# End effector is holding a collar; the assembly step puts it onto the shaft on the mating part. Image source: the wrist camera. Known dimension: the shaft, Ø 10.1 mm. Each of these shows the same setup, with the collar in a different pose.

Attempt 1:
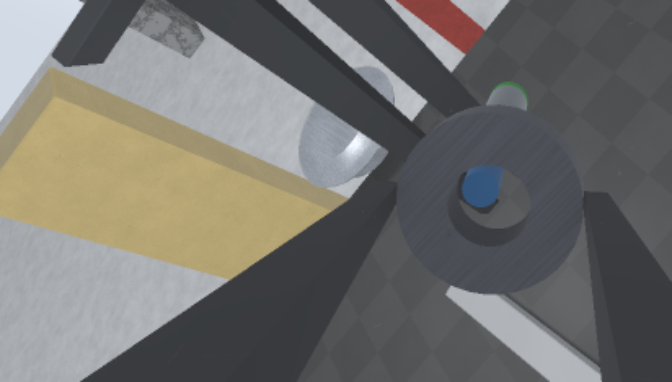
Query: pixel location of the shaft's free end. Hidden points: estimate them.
(480, 189)

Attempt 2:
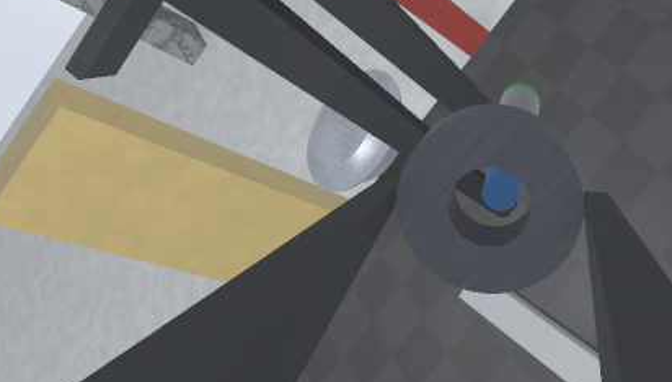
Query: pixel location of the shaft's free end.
(500, 193)

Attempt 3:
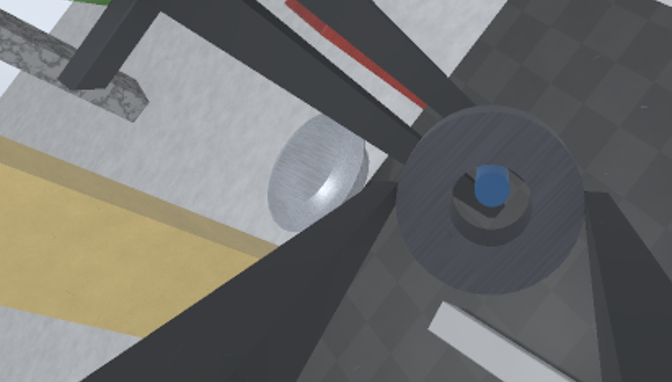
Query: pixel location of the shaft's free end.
(492, 189)

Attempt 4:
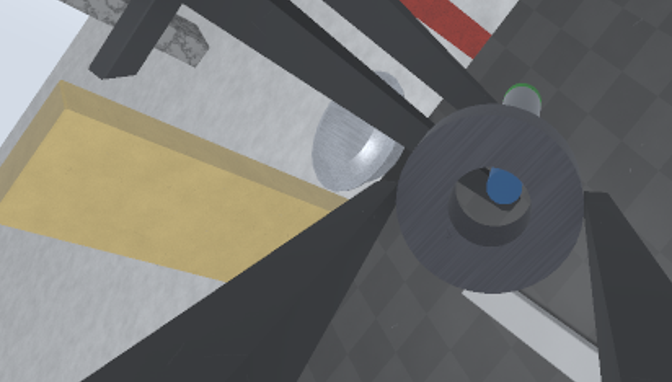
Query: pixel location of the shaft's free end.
(504, 187)

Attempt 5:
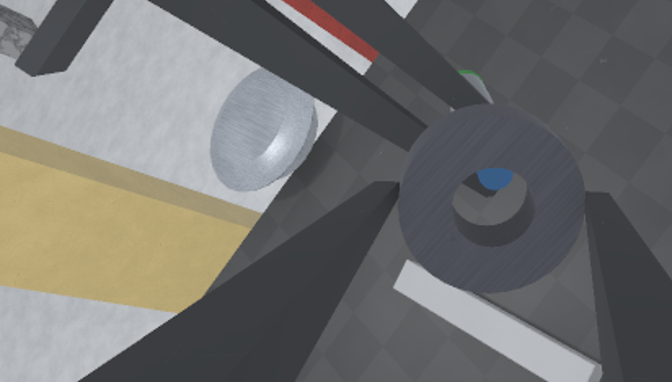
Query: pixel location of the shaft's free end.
(495, 173)

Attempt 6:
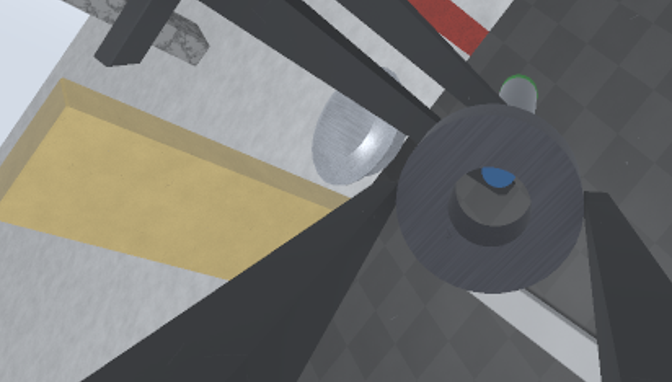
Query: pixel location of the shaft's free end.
(499, 171)
